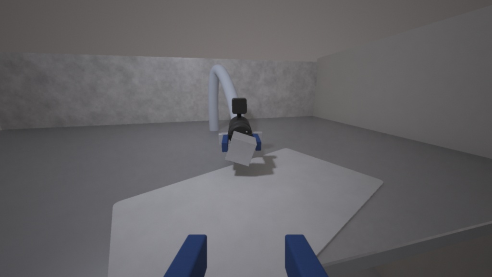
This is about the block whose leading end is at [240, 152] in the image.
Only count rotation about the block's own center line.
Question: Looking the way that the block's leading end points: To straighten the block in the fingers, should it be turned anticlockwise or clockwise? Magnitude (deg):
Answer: Clockwise, 19°

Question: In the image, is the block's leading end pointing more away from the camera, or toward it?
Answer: Toward
